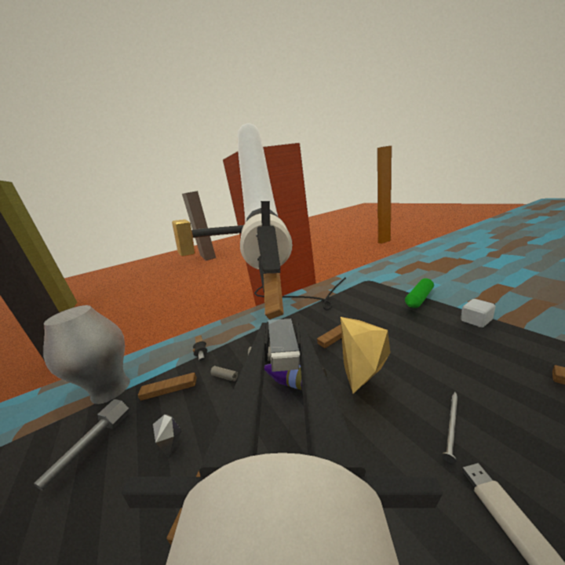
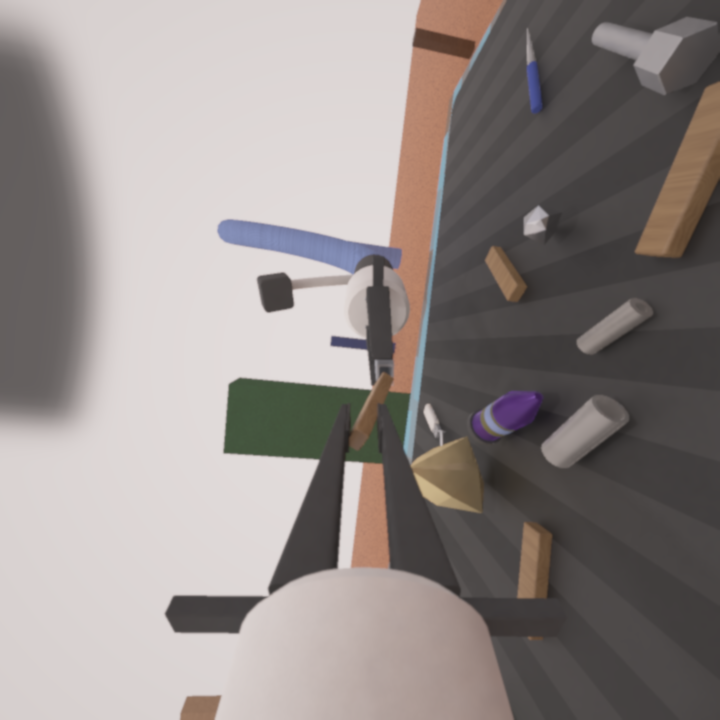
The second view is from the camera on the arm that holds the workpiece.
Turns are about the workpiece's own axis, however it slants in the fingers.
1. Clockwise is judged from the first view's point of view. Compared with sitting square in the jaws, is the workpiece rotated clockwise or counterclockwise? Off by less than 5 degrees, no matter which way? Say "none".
counterclockwise
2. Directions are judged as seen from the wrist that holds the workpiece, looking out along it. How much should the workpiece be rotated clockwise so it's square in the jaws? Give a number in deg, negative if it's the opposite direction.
-27
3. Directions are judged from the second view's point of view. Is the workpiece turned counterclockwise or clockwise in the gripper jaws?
clockwise
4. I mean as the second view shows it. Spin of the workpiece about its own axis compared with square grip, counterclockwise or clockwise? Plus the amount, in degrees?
27 degrees clockwise
